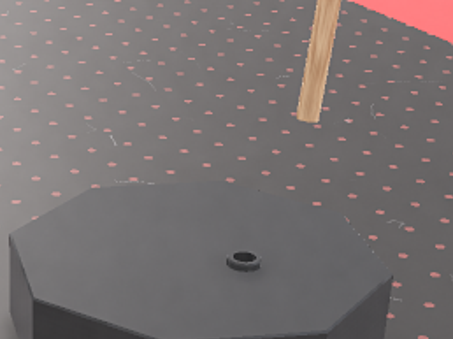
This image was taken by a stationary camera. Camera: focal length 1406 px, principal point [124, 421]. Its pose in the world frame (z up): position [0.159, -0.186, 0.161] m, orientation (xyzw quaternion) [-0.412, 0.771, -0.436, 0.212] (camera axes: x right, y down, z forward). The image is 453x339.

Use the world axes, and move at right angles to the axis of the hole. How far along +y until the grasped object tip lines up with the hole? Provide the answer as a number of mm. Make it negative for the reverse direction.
+0.3
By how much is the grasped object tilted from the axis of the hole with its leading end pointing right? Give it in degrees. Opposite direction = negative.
-5
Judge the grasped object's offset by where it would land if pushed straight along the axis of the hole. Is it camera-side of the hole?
Yes.
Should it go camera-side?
No.
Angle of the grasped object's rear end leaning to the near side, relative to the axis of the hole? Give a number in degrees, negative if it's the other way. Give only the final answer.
-6
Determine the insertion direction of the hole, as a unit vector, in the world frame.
[0.00, 0.00, -1.00]
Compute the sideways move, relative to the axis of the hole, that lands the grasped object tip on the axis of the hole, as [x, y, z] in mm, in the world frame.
[16.3, 0.3, 0.0]
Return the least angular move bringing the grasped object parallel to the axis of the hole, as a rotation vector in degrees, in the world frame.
[-7, -1, 0]
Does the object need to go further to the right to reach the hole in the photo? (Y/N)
N
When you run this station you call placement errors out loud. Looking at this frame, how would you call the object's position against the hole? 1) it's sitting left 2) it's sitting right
2
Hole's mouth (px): [244, 257]
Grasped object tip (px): [307, 119]
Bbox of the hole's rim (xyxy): [232, 252, 256, 262]
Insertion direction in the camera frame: [-0.03, 0.85, 0.53]
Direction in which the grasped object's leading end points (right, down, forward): [-0.12, 0.89, 0.45]
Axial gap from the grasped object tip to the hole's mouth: 39.2 mm
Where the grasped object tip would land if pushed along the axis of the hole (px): [289, 282]
